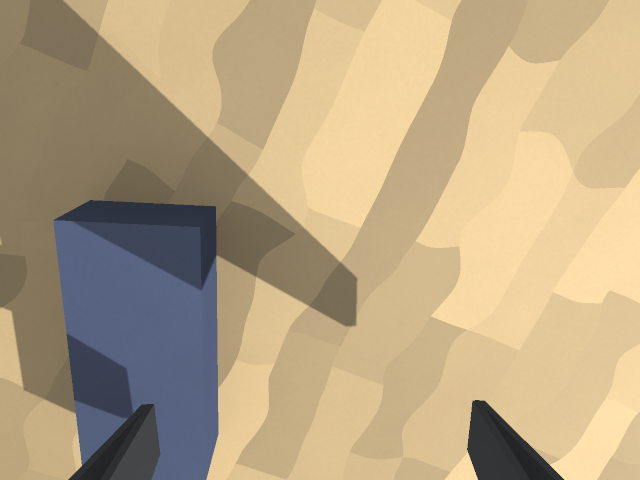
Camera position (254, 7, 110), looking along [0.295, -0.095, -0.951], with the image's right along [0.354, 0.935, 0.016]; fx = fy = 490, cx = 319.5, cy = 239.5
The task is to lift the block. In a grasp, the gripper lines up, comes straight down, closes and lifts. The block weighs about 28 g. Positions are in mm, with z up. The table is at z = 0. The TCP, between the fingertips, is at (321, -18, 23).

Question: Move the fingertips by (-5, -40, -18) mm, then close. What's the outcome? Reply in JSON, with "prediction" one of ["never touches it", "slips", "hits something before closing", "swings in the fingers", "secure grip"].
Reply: {"prediction": "secure grip"}
